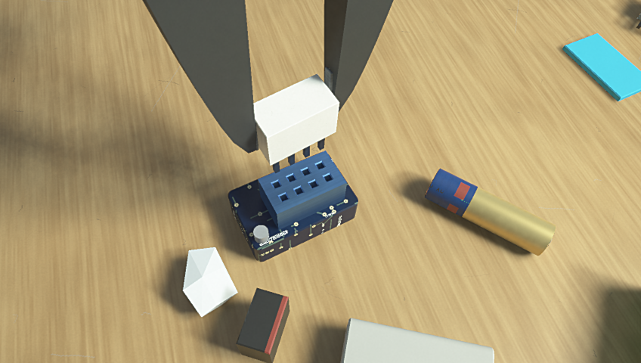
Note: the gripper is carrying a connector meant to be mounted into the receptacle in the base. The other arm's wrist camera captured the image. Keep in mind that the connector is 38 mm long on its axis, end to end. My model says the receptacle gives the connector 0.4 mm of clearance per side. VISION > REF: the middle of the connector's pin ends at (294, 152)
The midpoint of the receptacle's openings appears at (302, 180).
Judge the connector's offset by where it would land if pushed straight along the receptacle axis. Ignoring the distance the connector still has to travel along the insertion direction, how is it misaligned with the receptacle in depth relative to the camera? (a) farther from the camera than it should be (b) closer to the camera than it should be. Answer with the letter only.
a

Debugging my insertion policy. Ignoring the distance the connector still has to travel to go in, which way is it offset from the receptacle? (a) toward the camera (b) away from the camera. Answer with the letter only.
b

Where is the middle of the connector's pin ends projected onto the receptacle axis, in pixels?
(302, 166)

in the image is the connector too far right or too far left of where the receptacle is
too far left

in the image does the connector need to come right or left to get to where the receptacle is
right

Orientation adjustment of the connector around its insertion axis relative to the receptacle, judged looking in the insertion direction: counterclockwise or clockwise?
clockwise

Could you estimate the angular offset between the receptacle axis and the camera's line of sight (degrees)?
32

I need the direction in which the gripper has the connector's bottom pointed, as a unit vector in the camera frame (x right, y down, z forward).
[-0.03, 0.44, 0.90]

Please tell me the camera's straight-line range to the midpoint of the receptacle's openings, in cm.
22.7 cm

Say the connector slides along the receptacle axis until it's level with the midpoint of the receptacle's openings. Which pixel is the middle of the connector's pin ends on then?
(294, 166)

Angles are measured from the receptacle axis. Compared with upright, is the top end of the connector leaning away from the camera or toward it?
toward

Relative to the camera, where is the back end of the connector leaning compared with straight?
Toward the camera
